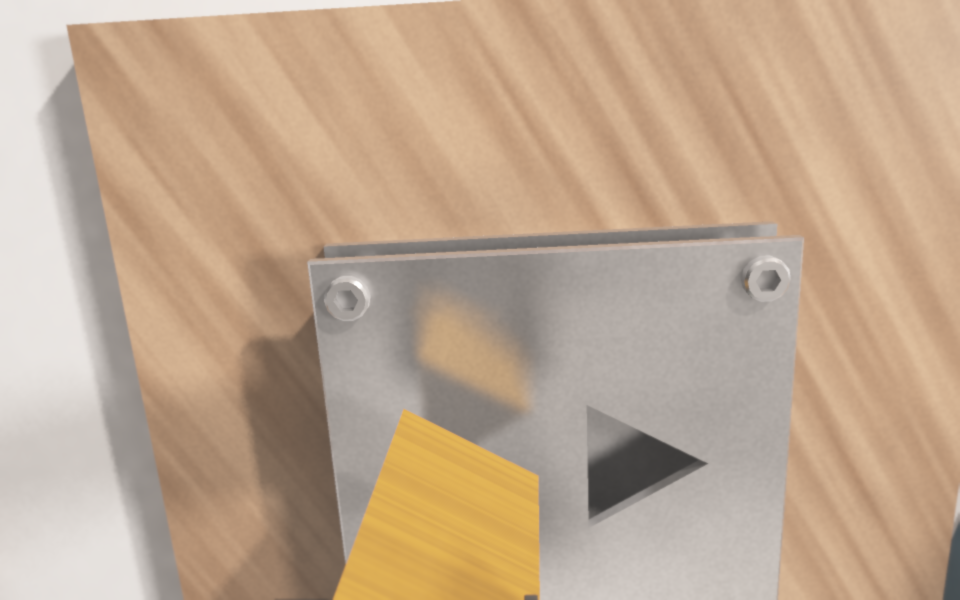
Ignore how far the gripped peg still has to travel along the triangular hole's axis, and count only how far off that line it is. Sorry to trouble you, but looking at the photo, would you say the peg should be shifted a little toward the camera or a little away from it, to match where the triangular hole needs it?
away
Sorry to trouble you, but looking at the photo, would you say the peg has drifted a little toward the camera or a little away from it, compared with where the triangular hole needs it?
toward
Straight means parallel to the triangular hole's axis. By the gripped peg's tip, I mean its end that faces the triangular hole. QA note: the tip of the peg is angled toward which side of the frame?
Right
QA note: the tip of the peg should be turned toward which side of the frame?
Left
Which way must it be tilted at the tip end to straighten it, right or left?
left
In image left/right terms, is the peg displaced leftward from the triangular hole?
Yes
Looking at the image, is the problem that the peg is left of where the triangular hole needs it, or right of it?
It's left of it.
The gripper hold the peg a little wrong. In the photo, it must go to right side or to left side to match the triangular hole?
Right side
